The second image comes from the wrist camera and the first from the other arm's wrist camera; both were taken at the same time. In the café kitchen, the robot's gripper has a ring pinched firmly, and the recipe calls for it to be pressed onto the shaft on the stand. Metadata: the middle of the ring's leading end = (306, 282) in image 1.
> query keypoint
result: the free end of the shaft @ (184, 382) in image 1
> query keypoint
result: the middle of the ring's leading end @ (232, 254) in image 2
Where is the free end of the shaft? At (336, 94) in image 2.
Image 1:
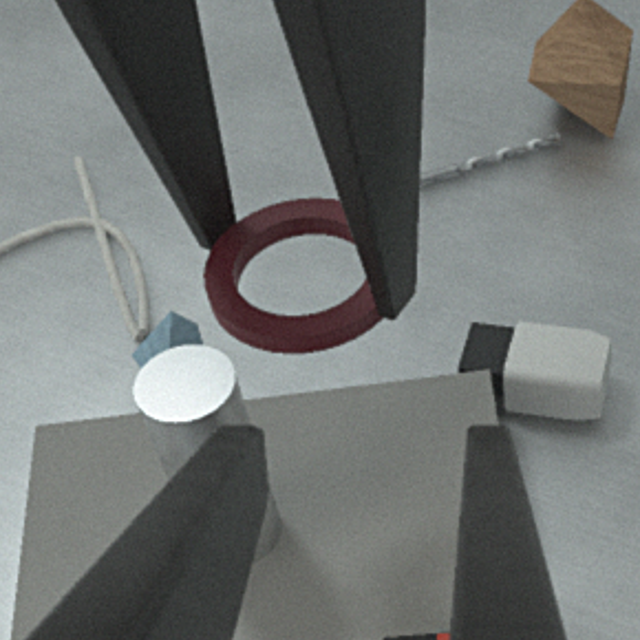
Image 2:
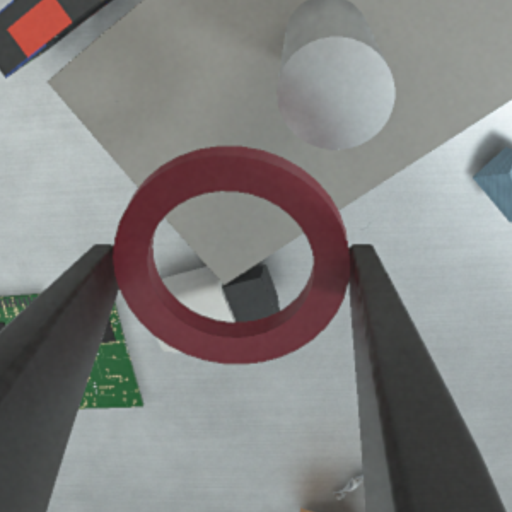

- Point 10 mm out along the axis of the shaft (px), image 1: (173, 351)
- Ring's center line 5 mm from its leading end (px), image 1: (302, 265)
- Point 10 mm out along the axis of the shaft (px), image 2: (338, 110)
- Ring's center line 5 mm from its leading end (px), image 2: (230, 268)
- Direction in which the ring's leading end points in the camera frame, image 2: [0.00, -0.48, 0.88]
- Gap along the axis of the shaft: 17 mm
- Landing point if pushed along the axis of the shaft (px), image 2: (240, 214)
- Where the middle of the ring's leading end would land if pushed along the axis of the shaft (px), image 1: (318, 335)
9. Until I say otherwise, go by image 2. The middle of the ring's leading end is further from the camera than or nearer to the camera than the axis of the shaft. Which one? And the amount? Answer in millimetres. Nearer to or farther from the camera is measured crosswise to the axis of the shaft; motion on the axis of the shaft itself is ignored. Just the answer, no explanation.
26 mm further
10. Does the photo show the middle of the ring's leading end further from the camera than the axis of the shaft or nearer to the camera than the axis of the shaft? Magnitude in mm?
26 mm further
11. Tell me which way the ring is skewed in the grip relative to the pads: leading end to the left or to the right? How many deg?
0°
